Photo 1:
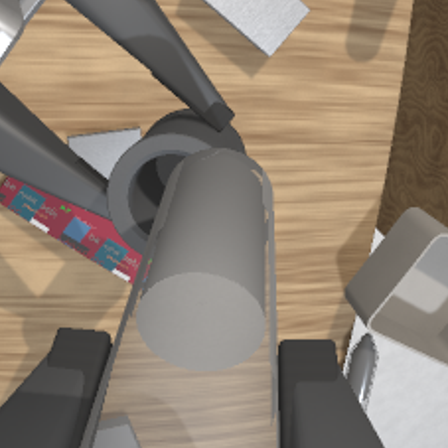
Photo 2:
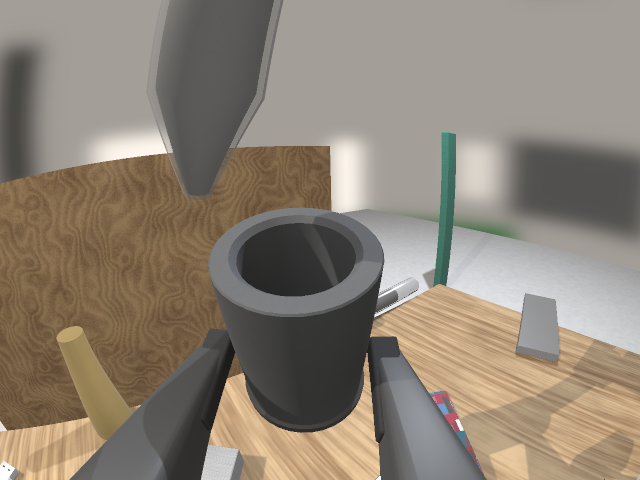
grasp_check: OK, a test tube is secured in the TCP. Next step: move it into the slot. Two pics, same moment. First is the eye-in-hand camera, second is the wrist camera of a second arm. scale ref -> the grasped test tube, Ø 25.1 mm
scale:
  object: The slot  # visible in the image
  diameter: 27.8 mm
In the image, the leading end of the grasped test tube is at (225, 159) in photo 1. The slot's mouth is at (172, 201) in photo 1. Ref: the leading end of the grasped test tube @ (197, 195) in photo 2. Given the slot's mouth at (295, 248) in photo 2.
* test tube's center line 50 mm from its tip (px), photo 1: (209, 263)
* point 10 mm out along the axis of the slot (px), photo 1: (167, 210)
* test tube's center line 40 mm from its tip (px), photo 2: (218, 14)
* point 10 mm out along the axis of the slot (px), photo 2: (293, 209)
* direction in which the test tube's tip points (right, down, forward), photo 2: [-0.18, 0.88, 0.44]
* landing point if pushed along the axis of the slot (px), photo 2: (208, 240)
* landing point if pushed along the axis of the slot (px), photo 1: (227, 151)

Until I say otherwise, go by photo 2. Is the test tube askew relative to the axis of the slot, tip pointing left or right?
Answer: left

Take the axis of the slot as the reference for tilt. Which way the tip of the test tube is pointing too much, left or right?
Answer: It points too much to the left.

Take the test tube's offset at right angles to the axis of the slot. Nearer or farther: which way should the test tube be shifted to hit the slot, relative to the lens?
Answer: Nearer

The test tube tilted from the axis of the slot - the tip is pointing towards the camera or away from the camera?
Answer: towards

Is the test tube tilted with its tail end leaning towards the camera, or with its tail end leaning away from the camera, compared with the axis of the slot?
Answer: away

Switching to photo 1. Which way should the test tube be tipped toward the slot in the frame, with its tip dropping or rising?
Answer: dropping

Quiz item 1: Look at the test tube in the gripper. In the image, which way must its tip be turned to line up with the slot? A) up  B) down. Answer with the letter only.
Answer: B
